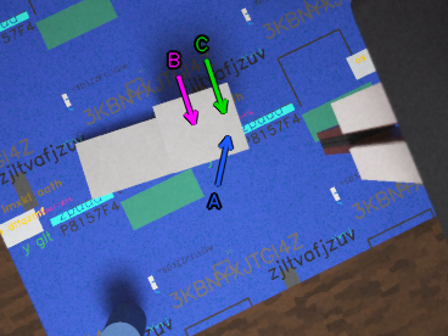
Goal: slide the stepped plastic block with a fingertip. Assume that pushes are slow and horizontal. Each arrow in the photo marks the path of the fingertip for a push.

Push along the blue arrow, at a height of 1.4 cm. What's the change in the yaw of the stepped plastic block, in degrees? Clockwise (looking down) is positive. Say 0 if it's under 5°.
-24
